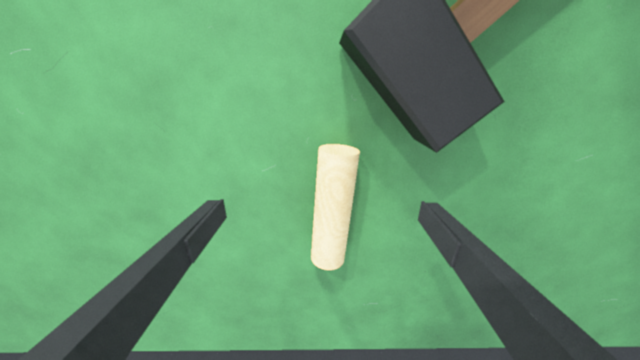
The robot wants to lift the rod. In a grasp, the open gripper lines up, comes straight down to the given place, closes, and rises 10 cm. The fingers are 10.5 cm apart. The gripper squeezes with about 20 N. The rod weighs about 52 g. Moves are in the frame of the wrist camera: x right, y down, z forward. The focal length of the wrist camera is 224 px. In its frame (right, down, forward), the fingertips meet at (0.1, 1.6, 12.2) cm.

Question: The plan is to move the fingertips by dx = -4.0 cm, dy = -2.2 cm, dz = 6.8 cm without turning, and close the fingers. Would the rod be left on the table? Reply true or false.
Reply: true

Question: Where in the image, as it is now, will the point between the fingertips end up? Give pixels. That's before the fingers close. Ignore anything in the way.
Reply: (274, 173)

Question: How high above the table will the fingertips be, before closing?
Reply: 1.0 cm

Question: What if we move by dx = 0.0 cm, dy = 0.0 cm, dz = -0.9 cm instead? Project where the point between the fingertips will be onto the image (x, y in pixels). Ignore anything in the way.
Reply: (322, 211)

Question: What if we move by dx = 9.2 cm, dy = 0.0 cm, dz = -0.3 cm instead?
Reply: (495, 210)
